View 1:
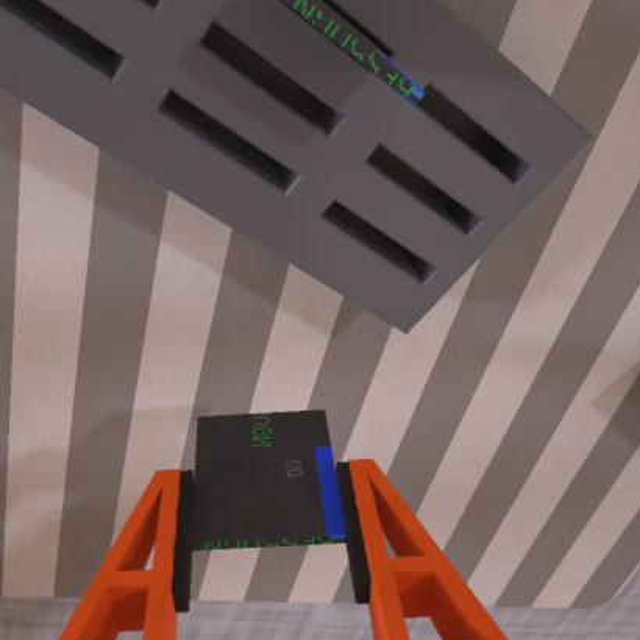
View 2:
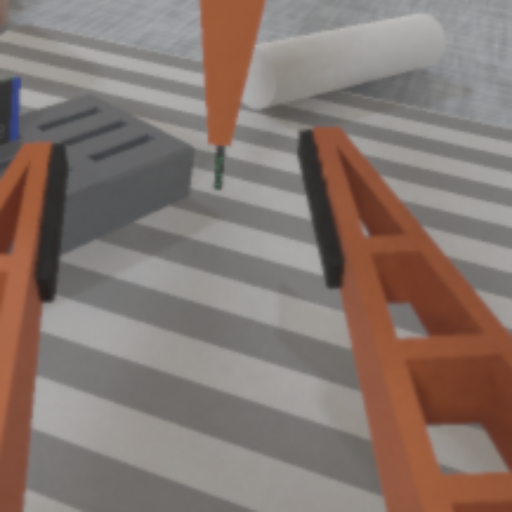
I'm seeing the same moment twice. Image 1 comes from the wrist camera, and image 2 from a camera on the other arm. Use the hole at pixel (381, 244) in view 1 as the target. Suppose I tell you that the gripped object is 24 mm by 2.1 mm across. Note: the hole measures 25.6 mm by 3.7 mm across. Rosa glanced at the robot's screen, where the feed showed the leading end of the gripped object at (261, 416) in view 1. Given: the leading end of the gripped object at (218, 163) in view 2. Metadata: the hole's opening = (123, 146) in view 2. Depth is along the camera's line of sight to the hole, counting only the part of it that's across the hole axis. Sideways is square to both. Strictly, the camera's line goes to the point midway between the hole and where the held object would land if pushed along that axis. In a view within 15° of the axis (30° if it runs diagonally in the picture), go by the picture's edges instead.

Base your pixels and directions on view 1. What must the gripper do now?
Tilt the gripped object's back end 5 deg right and 5 deg farther from the camera, pivoting on its leading end. Turn it 39 deg clockwise, as seen from its back end. Move the gripped object 32.0 mm right and 18.7 mm closer to the camera. Then slide it straight in.
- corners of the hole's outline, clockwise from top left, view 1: (335, 201), (436, 270), (423, 284), (321, 217)
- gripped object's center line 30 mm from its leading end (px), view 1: (268, 533)
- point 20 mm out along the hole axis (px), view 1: (415, 302)
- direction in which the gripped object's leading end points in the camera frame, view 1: [-0.01, -0.56, 0.83]
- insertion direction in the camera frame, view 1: [-0.13, -0.60, 0.79]
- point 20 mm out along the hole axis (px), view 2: (129, 85)
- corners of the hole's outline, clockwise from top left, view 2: (87, 155), (148, 133), (157, 137), (95, 160)
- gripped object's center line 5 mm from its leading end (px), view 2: (220, 147)
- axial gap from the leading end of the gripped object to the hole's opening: 11.3 mm
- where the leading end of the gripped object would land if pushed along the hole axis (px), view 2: (213, 200)
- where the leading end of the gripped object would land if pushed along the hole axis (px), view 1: (252, 380)
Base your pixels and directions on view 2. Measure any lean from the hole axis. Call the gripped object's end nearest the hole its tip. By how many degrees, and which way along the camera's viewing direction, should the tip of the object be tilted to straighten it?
7° toward the camera
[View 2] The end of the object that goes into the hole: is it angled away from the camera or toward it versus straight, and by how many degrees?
Away from the camera, 7°
